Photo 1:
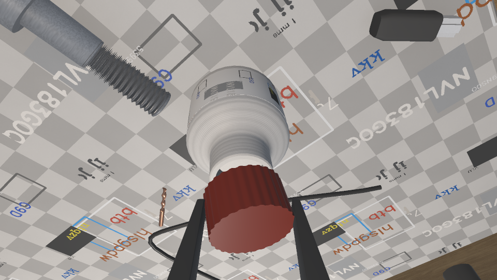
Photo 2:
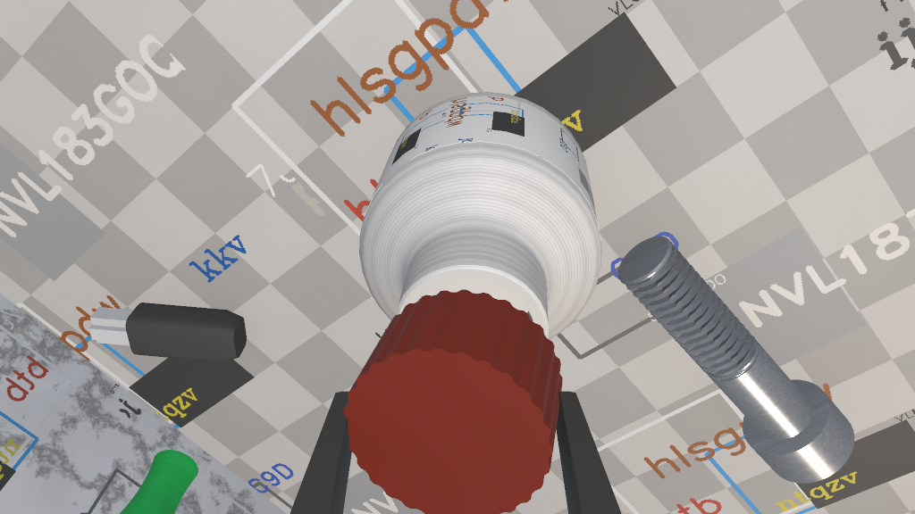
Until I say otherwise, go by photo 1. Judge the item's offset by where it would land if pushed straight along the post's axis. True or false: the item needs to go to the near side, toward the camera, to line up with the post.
False

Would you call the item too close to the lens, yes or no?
Yes

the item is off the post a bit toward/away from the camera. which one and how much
toward, 2 mm

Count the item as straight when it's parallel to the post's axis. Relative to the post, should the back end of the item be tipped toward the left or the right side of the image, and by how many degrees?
Toward the left side, 7 degrees

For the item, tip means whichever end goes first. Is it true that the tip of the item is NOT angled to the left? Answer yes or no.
no

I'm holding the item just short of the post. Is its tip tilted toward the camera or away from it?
Toward the camera.

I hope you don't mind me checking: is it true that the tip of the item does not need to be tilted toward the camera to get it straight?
Yes

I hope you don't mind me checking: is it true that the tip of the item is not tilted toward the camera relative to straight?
No
